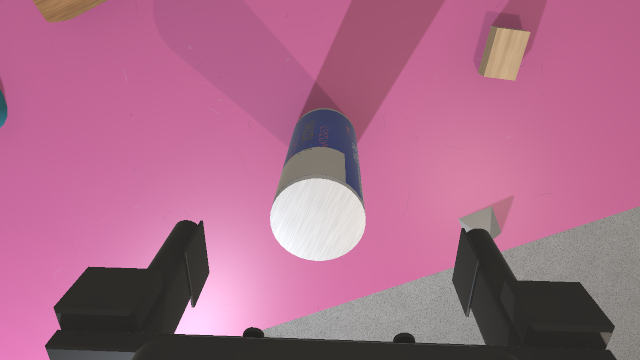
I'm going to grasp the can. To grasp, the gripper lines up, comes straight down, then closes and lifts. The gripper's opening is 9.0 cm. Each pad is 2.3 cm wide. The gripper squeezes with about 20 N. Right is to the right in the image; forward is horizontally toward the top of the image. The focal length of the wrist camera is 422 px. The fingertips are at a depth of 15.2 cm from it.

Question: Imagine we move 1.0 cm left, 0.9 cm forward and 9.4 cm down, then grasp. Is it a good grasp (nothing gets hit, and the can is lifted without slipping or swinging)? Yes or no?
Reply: No
